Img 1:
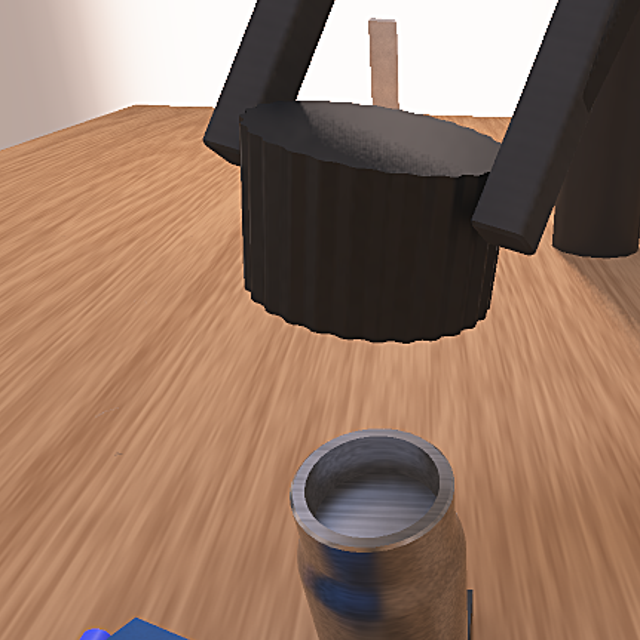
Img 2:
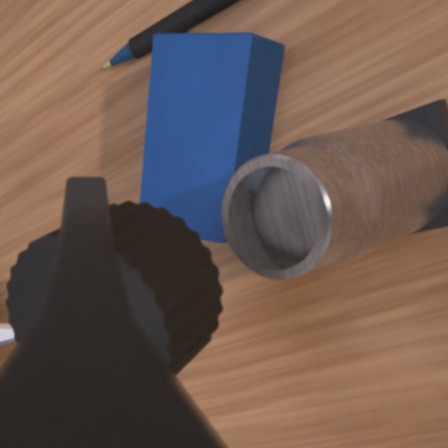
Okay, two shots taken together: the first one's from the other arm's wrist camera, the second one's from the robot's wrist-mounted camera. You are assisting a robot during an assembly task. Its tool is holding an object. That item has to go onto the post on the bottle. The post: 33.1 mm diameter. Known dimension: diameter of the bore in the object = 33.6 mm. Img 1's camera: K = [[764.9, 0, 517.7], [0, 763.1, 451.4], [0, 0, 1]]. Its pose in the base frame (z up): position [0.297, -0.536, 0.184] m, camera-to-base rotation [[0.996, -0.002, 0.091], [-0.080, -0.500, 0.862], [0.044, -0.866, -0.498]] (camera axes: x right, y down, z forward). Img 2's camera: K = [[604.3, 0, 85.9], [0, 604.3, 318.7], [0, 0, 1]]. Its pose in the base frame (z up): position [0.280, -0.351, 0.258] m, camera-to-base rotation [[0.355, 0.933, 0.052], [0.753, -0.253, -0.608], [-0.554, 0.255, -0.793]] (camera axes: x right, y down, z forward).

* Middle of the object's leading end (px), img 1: (371, 287)
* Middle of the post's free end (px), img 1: (372, 483)
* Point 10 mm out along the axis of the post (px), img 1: (367, 450)
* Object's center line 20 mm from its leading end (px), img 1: (380, 155)
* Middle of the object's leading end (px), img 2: (141, 286)
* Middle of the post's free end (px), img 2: (270, 219)
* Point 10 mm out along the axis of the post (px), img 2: (247, 227)
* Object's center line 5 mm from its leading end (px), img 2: (129, 294)
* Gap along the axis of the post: 48.5 mm
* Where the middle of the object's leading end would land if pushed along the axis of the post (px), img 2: (272, 238)
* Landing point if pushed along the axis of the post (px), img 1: (395, 488)
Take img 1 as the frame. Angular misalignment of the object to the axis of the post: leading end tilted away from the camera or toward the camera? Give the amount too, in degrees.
Toward, 10.8 deg
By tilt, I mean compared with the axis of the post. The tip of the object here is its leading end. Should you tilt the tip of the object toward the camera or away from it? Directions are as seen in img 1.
away
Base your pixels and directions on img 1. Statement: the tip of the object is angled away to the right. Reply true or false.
false
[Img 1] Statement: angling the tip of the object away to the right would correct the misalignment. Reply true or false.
true
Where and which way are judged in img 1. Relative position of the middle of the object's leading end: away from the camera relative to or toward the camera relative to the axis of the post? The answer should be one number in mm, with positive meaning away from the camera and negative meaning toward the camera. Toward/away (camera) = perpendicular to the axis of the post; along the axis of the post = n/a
-2.2
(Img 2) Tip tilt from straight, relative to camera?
12.3° away from the camera.
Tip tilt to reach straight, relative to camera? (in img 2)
12.3° toward the camera.
